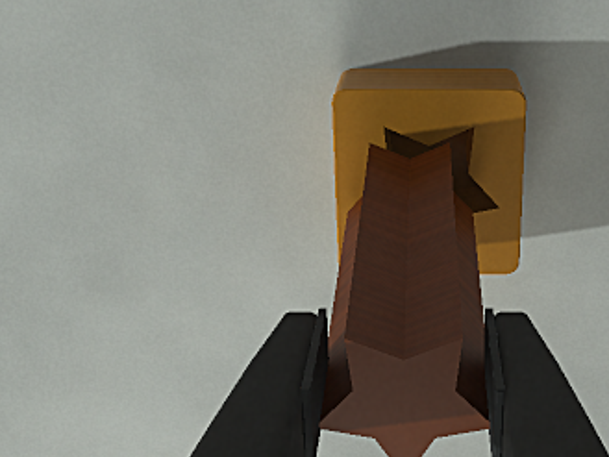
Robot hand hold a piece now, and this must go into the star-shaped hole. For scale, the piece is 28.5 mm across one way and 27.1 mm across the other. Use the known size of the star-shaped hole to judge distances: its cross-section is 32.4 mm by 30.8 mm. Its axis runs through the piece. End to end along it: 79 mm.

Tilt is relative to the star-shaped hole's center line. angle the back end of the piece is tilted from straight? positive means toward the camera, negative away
-5.0°
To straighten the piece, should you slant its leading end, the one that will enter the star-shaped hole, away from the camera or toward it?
away
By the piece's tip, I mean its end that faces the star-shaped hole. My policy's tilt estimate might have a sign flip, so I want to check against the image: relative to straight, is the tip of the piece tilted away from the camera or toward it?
The tip is tilted toward the camera.
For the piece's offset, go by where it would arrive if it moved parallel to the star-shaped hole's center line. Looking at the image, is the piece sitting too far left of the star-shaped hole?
Yes
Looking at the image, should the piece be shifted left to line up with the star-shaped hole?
No
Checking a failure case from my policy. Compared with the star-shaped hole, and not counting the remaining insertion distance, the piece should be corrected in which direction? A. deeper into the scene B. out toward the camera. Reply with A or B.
B
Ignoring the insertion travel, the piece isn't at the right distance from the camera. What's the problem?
It's too far from the camera.
